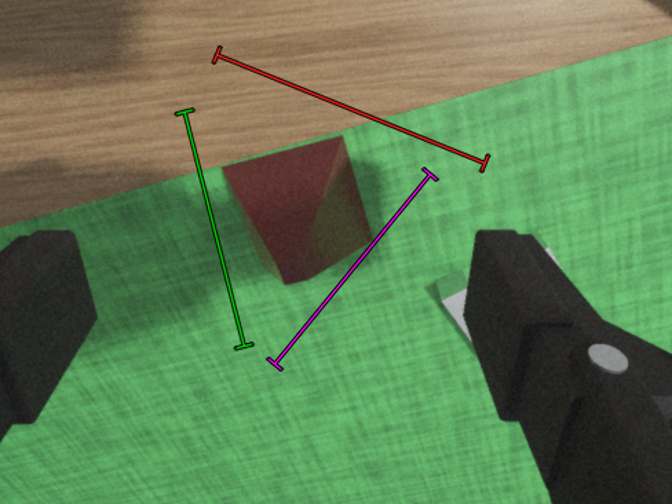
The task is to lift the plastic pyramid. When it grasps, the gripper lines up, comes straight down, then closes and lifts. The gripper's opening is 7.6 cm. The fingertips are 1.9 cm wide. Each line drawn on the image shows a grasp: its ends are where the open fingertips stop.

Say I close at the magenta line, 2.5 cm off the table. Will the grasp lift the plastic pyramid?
No
